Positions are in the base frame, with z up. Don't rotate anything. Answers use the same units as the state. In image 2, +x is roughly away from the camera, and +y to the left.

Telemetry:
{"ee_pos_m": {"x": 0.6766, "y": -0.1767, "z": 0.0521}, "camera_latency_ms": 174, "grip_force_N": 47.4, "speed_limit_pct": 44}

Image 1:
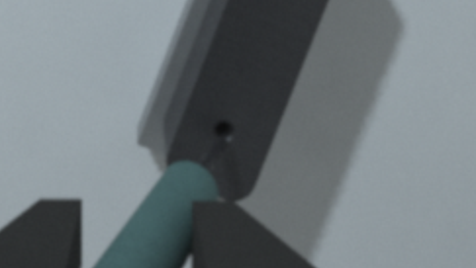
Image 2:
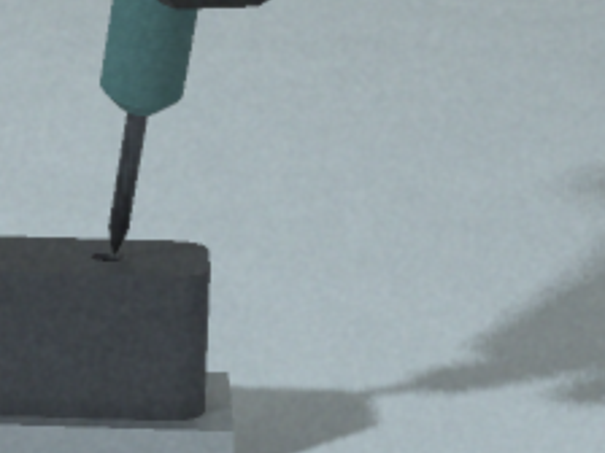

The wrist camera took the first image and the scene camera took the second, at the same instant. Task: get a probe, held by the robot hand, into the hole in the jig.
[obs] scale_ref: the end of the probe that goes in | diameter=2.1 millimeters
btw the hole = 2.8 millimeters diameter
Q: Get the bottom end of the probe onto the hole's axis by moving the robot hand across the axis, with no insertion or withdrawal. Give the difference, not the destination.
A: {"x": -0.0003, "y": 0.0006, "z": 0.0000}
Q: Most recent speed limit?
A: 44%
